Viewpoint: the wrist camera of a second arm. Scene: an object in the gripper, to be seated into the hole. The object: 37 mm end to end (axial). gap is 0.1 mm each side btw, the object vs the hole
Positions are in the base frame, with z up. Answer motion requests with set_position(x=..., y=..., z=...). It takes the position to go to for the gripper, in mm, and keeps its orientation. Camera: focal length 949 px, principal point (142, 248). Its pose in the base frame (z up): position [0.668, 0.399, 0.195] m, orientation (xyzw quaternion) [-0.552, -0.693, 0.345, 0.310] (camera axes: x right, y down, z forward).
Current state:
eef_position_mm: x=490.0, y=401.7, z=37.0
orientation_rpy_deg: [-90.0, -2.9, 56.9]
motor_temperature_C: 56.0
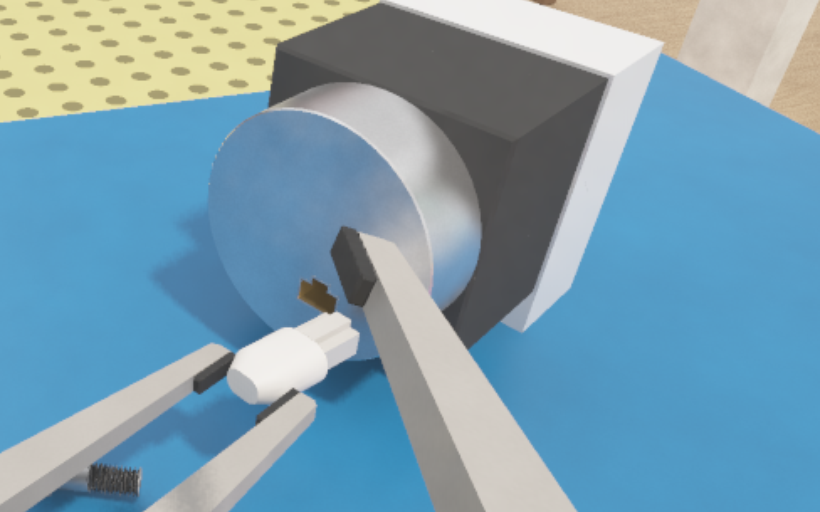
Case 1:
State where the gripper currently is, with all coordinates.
x=490.0, y=401.7, z=37.0

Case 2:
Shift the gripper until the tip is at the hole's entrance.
set_position(x=477.2, y=394.7, z=37.4)

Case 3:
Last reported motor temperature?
56.0 C
